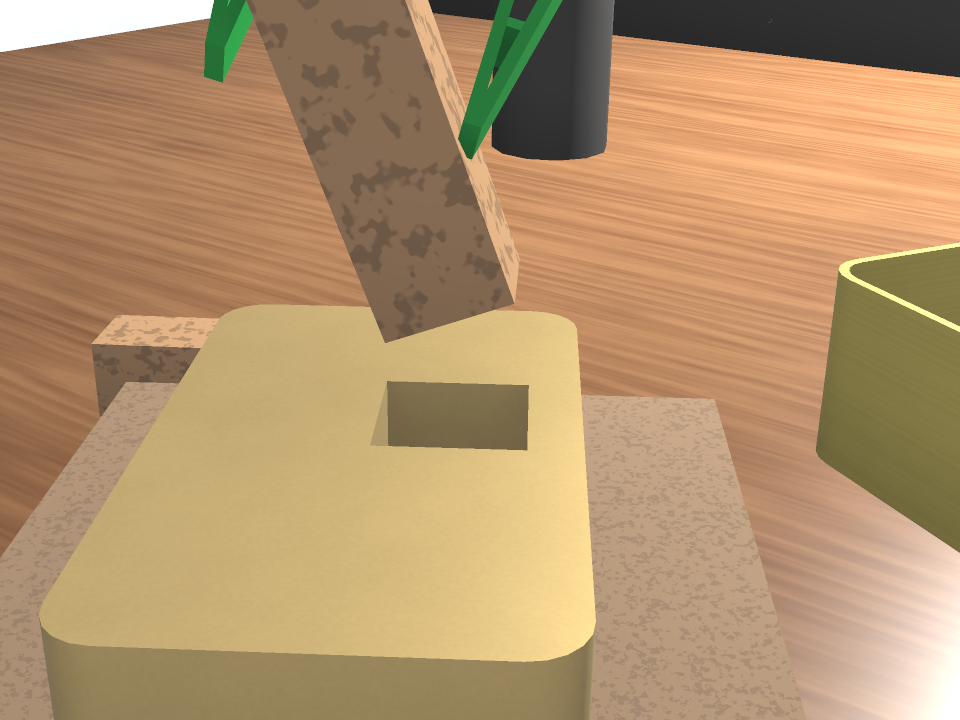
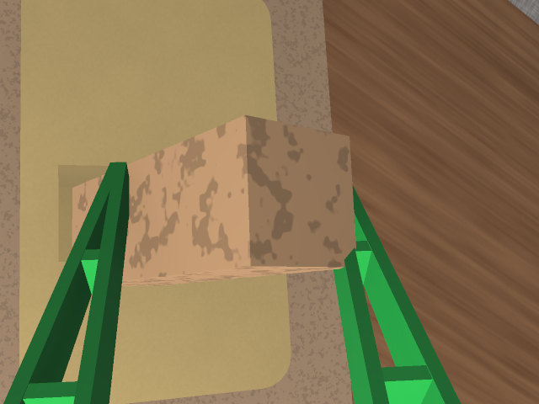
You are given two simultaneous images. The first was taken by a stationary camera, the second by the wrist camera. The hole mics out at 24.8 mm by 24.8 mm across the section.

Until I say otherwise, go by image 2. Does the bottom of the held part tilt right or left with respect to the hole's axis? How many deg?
left, 20 deg
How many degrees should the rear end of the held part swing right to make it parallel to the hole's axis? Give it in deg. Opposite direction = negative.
-20
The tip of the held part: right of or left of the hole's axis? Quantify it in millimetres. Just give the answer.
right, 1 mm
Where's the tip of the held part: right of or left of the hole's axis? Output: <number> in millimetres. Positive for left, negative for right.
-1
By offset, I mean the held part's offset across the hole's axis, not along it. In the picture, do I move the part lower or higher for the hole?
Move it higher in the picture.
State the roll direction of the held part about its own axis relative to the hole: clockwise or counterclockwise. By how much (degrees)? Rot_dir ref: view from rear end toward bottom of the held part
clockwise, 1 deg
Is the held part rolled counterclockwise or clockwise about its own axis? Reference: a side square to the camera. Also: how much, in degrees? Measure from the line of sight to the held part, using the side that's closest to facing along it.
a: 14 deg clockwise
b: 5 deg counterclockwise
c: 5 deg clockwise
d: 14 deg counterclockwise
a
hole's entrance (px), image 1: (453, 413)
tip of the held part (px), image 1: (454, 299)
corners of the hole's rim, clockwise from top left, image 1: (387, 381), (528, 385), (527, 450), (369, 445)
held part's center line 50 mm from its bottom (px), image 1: (344, 8)
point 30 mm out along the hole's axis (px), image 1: (454, 241)
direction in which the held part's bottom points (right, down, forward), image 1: [0.33, 0.88, 0.35]
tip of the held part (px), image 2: (118, 238)
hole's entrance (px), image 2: (108, 212)
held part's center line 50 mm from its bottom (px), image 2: (250, 207)
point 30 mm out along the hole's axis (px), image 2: (122, 191)
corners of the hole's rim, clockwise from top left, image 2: (58, 164), (155, 166), (158, 258), (58, 261)
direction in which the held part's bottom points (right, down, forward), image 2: [-0.64, 0.15, 0.76]
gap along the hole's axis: 17 mm
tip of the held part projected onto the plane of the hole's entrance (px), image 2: (110, 245)
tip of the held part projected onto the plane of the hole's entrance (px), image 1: (454, 392)
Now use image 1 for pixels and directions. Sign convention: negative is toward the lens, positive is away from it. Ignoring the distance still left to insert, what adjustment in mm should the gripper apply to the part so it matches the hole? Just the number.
-9
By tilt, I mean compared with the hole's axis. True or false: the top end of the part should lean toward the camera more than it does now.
True
